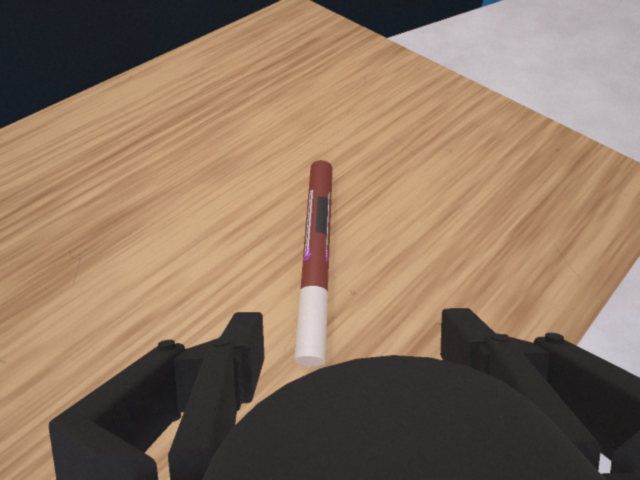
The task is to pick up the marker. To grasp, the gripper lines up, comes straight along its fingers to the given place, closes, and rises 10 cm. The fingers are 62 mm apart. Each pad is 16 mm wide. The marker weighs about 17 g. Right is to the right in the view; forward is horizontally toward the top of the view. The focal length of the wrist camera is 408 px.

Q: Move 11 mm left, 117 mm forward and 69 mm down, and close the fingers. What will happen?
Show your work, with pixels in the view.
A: Open fingertips: (274, 206) and (369, 204)
Their height above the table: 13 mm
Way in: clear.
The fingers overlap it by 12 mm from their tips.
Width at the pads: 15 mm
Once gripped, the pads press on it about 5° from head-on.
Weight: about 17 g
Center of mass: (316, 249)
The pads can hold that.
Answer: It's held firmly, and lifts cleanly.
